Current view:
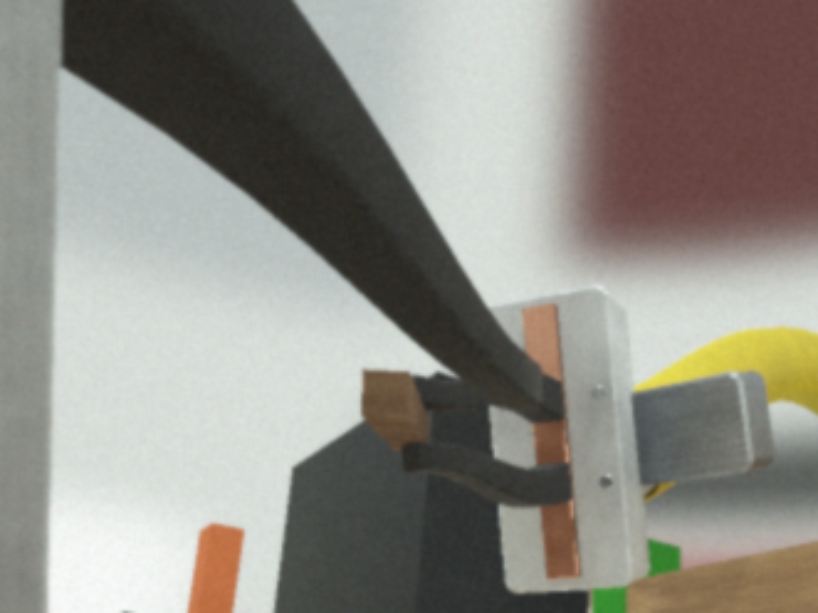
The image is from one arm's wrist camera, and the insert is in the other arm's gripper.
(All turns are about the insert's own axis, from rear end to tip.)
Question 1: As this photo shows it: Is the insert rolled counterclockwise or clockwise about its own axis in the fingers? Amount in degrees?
Clockwise, 8.2°
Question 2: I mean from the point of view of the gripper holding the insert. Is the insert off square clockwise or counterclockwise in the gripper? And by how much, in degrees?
Counterclockwise, 8.2°
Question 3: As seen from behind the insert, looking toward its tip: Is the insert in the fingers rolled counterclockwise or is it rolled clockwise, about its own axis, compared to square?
Counterclockwise
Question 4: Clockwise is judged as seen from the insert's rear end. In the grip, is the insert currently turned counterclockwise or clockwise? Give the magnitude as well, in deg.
Counterclockwise, 8.2°
